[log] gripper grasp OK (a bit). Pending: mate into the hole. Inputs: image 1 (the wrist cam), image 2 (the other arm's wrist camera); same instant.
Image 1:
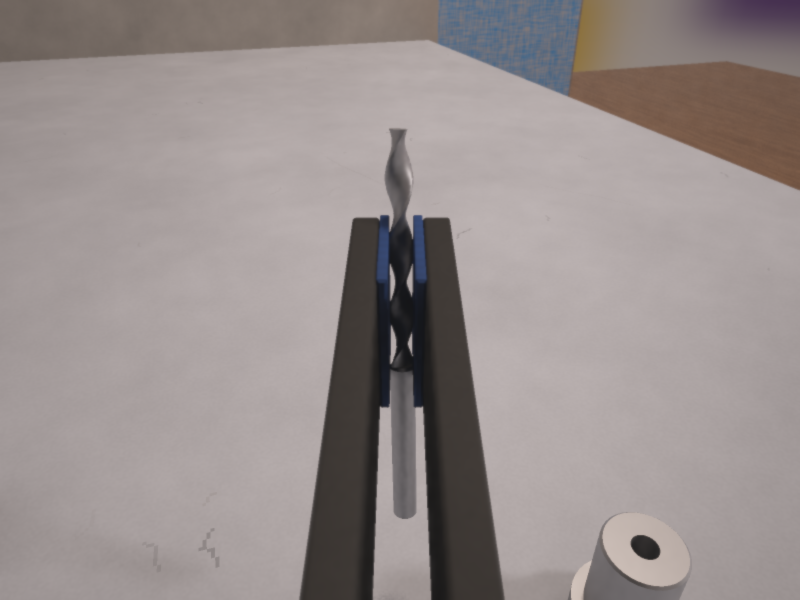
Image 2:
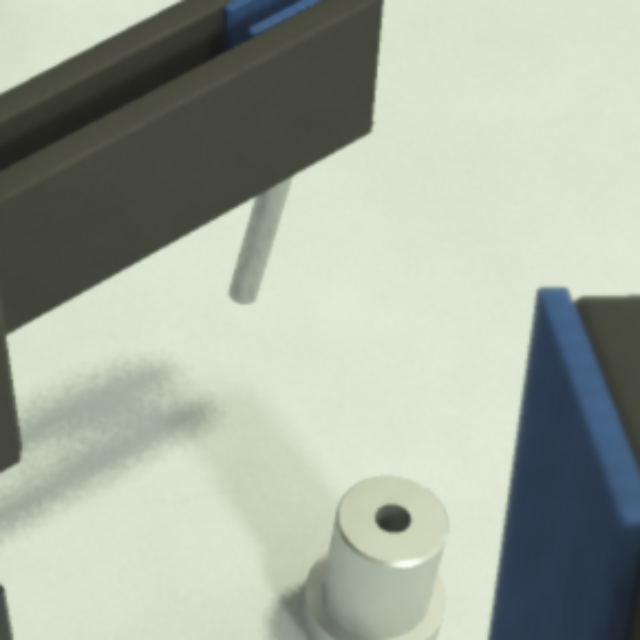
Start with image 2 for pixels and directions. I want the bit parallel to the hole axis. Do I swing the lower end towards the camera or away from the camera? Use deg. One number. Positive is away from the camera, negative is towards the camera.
9

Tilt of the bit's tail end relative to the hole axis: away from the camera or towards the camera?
Away

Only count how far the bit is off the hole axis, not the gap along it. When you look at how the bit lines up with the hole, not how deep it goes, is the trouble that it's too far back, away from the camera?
Yes

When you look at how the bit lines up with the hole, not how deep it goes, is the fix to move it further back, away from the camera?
No
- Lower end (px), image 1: [405, 512]
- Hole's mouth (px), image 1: [645, 547]
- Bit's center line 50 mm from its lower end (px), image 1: [399, 190]
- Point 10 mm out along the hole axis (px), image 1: [661, 503]
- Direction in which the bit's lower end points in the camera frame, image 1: [0.02, 0.94, 0.35]
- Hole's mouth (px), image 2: [392, 518]
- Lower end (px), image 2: [241, 297]
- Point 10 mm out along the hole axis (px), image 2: [405, 464]
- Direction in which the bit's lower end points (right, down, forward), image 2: [-0.18, 0.66, 0.73]
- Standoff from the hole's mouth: 2 mm
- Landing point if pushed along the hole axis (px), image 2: [240, 307]
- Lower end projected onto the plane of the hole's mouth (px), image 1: [405, 520]
